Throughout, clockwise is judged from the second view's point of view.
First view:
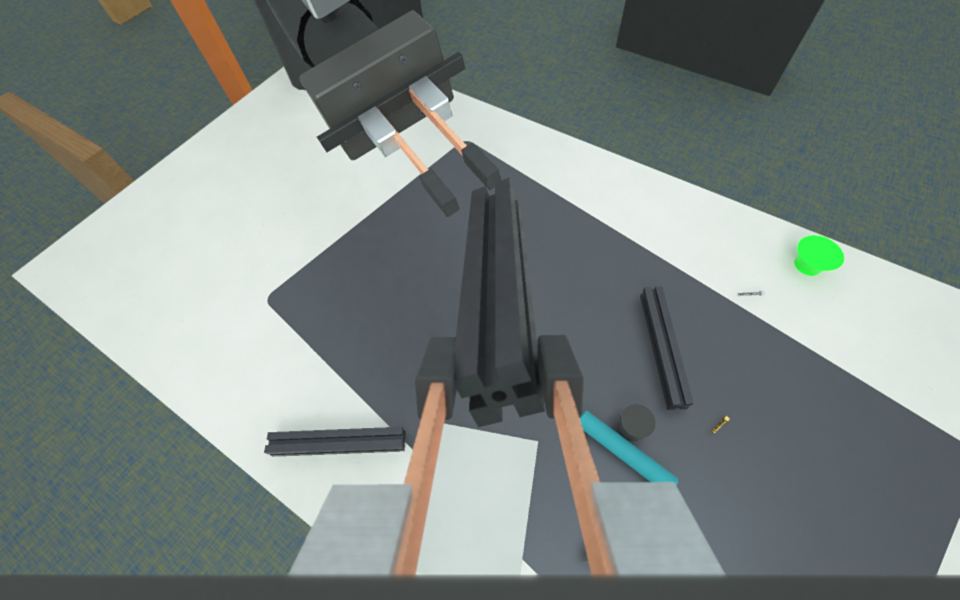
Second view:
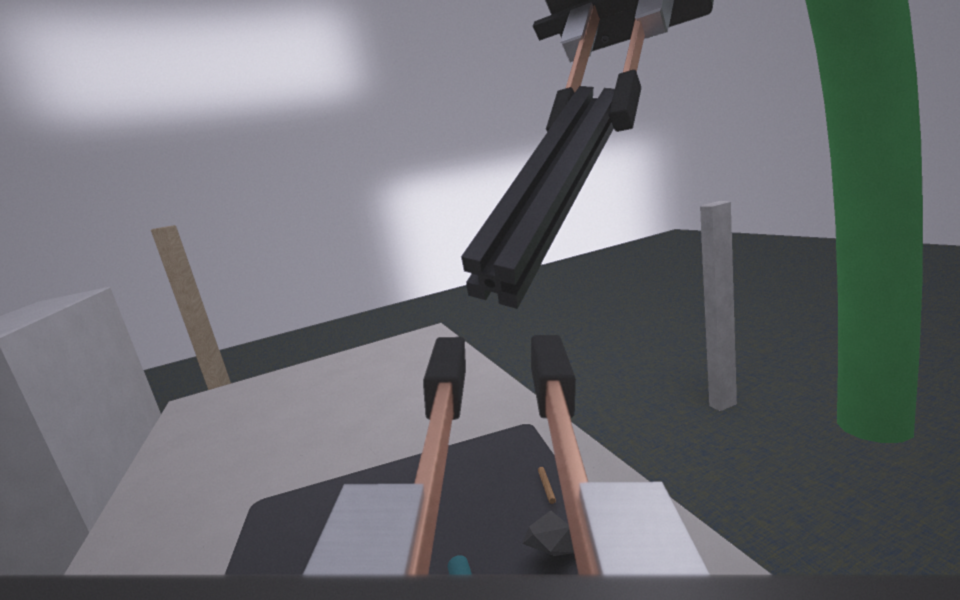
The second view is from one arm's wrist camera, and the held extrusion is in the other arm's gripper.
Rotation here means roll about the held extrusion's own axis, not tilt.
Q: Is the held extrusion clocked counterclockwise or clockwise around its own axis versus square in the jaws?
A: Clockwise
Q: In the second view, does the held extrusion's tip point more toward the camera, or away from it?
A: Toward
